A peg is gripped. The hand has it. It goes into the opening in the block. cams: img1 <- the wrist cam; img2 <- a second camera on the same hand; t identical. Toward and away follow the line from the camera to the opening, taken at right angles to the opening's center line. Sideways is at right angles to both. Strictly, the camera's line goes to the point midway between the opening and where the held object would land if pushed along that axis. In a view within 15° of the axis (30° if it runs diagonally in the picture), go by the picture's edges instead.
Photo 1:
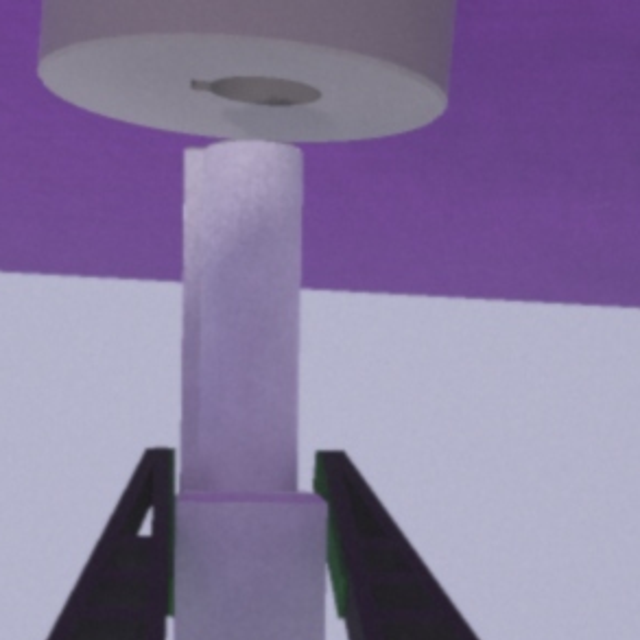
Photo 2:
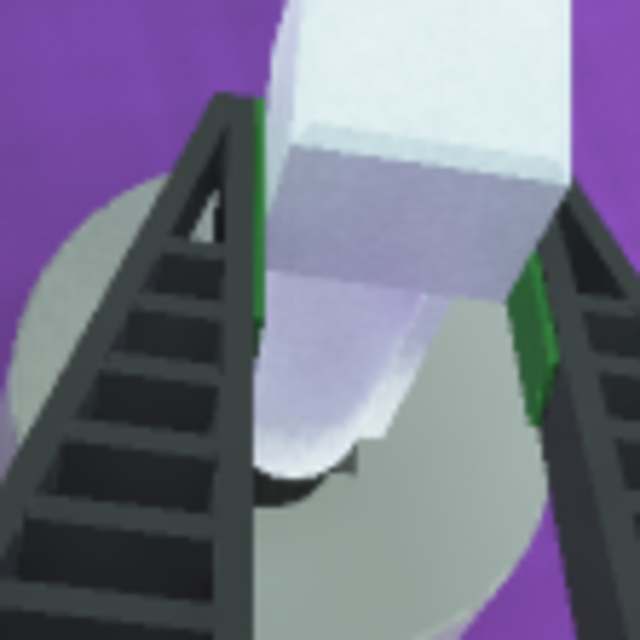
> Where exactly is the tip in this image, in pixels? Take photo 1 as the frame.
(252, 150)
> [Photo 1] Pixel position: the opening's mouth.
(264, 91)
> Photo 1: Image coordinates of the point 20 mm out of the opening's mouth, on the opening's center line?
(250, 265)
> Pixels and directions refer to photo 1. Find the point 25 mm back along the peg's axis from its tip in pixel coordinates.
(248, 369)
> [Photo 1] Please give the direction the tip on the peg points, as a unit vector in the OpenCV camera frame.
[0.02, -1.00, 0.02]
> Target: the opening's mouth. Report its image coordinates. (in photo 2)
(261, 435)
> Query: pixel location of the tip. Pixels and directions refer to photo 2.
(289, 412)
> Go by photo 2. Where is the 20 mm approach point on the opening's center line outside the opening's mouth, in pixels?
(315, 322)
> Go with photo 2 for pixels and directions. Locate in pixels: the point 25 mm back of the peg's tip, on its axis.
(344, 276)
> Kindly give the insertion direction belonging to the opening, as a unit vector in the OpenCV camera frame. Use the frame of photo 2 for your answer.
[-0.24, 0.57, 0.79]
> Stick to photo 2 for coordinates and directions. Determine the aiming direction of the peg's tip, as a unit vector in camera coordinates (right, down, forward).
[-0.17, 0.52, 0.84]
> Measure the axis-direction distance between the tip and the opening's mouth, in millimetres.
7.1 mm
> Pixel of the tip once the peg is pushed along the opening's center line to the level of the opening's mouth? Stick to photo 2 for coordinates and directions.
(271, 449)
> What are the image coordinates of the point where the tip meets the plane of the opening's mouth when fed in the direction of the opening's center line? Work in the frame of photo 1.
(257, 88)
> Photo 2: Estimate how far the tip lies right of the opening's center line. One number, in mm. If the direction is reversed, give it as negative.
1.3
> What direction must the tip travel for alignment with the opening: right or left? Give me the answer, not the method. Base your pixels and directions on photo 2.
left
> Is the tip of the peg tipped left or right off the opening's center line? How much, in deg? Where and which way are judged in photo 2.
right, 2 degrees
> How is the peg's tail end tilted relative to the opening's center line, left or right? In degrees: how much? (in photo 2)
left, 2 degrees
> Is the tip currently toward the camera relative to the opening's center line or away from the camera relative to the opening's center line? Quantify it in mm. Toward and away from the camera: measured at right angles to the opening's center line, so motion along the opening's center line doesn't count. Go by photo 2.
toward, 0.8 mm
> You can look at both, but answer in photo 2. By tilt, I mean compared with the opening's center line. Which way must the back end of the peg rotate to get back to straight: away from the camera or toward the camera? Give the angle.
Away from the camera, 5°
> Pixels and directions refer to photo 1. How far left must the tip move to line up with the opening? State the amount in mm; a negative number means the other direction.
-0.9
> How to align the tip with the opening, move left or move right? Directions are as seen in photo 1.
right
